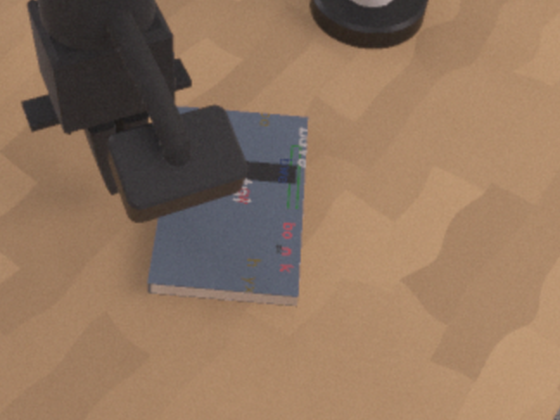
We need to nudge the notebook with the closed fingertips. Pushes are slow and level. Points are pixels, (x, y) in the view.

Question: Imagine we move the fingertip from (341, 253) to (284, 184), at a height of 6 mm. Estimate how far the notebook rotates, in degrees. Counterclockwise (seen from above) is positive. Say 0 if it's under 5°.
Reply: 17
